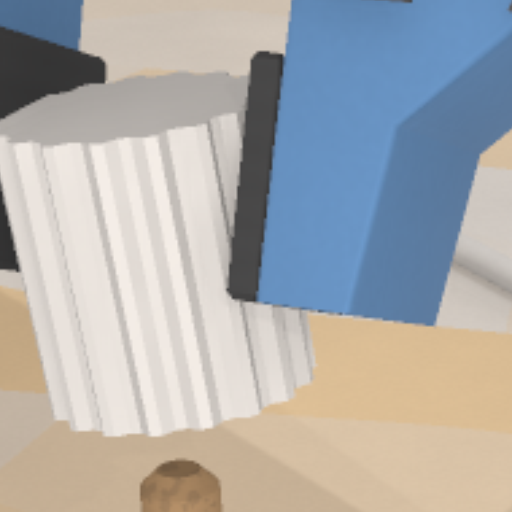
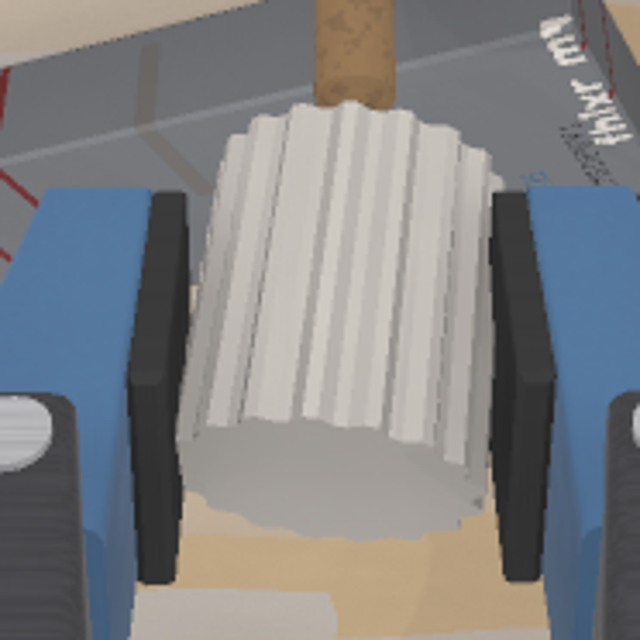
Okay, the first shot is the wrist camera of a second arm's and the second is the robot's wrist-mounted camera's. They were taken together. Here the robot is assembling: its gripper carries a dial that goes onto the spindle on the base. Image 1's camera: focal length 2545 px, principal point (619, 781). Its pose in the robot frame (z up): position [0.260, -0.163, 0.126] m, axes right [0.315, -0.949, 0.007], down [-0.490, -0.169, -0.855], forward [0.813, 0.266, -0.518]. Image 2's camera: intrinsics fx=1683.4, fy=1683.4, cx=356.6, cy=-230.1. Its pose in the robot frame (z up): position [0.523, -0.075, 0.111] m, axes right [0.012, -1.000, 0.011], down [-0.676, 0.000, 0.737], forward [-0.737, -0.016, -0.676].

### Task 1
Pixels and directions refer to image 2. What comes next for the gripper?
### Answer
Swing the dial's back end 7° right, pivoting on its leading end. Shift the dial 1 mm farther from the camera. Then guide it straight on.
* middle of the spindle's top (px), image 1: (178, 468)
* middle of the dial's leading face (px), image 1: (184, 387)
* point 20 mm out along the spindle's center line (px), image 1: (154, 209)
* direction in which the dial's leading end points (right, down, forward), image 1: [0.11, 0.87, 0.48]
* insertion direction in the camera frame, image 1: [-0.01, 0.86, 0.52]
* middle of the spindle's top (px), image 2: (355, 113)
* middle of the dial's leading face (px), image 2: (361, 179)
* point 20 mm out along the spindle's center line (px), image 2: (358, 385)
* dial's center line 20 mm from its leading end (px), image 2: (326, 469)
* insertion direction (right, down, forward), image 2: [-0.01, -0.74, 0.68]
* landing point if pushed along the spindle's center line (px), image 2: (360, 103)
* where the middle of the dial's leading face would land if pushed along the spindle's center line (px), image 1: (191, 462)
